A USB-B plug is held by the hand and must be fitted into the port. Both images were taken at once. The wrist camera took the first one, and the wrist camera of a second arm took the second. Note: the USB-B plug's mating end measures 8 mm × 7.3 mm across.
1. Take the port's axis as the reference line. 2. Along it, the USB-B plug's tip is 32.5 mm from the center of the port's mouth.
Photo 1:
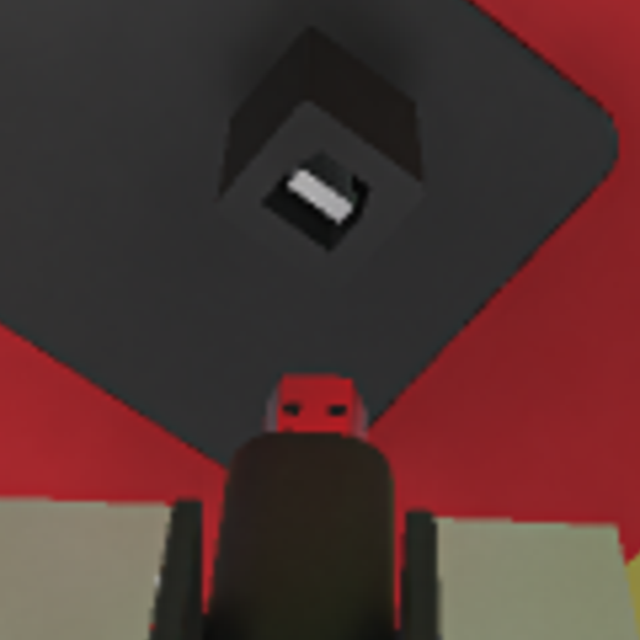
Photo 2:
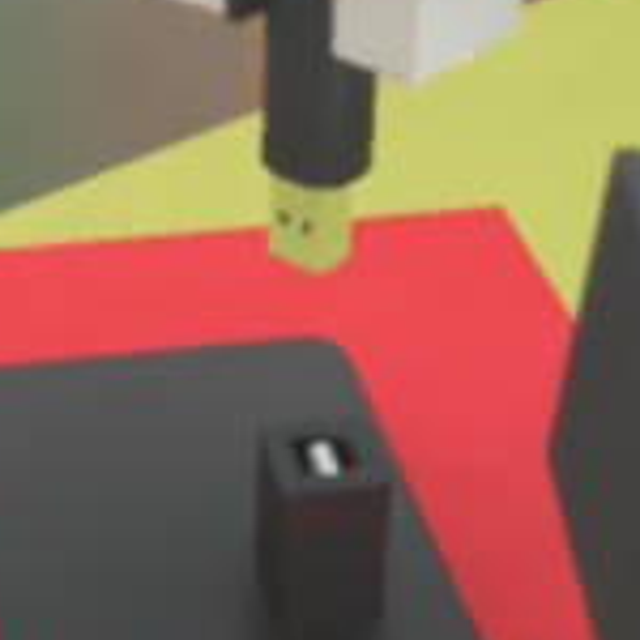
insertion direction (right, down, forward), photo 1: [-0.08, -0.57, 0.82]
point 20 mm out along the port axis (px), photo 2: (332, 325)
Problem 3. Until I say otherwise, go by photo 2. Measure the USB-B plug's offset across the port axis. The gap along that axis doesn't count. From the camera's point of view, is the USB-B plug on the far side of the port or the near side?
The near side
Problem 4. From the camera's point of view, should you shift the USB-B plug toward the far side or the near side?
The far side
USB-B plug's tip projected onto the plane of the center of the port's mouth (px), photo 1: (318, 242)
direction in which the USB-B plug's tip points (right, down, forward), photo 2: [-0.01, 0.90, 0.44]
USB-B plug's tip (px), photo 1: (315, 413)
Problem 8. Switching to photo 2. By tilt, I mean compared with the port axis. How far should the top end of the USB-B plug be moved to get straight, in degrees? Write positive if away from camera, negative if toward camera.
-2°
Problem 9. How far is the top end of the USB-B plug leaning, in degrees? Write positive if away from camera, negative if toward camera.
+2°
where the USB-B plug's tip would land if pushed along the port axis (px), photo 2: (301, 469)
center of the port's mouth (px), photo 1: (320, 199)
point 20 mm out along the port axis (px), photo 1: (318, 293)
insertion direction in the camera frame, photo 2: [-0.02, 0.88, 0.47]
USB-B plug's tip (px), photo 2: (312, 253)
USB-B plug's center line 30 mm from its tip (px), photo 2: (322, 29)
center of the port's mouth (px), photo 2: (324, 454)
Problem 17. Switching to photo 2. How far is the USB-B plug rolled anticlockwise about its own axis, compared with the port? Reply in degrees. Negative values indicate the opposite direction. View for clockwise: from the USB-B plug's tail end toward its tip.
36
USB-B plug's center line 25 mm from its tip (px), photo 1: (303, 594)
